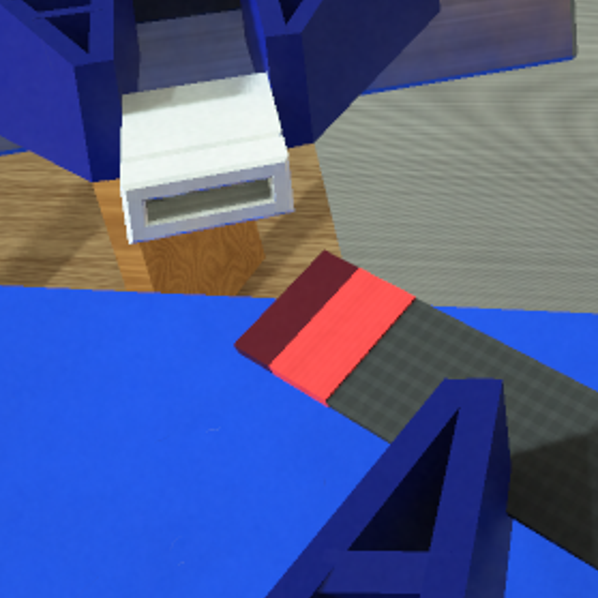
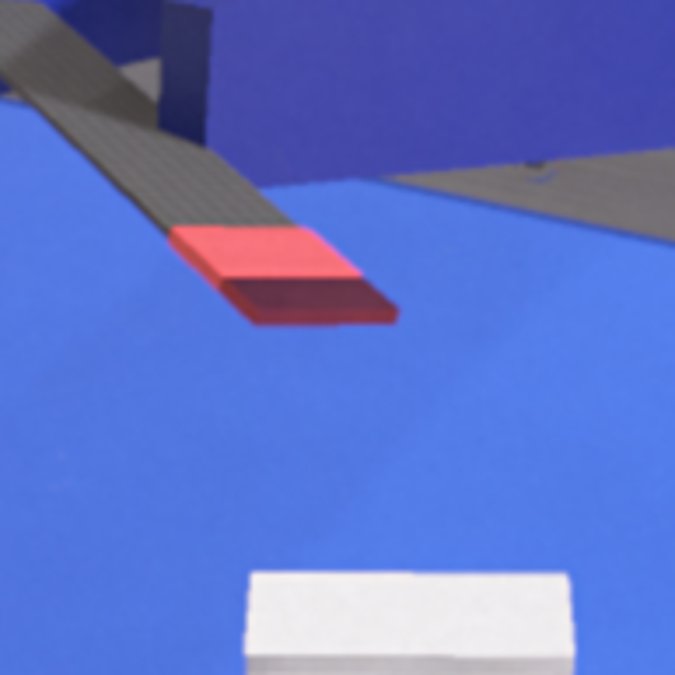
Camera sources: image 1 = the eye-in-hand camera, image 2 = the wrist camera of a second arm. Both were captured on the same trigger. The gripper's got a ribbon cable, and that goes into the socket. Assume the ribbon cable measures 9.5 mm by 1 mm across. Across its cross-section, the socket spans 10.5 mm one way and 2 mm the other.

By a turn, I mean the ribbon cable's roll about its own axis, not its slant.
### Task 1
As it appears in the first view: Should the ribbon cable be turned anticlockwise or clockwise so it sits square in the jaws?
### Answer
Clockwise
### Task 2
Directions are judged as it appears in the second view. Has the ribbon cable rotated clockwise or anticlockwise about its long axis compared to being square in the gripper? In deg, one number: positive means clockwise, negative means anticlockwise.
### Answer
+19
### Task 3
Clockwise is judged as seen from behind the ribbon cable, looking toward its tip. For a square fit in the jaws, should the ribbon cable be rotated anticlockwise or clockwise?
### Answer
Clockwise
